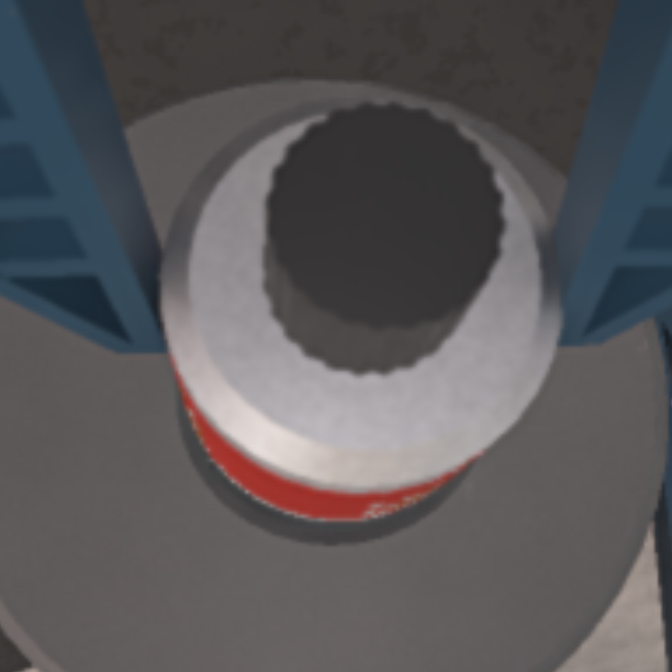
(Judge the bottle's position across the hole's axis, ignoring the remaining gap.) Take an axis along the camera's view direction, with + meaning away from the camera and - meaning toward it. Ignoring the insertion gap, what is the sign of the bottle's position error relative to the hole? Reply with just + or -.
-

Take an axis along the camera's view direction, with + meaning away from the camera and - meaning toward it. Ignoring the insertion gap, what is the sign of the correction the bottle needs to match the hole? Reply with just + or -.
+

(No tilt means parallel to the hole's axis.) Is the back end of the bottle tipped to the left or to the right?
right

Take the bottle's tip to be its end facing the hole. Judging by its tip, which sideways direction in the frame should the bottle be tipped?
Right

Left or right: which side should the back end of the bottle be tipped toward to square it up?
Left

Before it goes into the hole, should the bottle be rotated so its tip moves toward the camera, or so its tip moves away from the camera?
It should be rotated so its tip moves toward the camera.

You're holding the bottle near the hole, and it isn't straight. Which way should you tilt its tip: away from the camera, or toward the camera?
toward

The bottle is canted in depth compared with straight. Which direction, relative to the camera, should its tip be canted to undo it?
Toward the camera
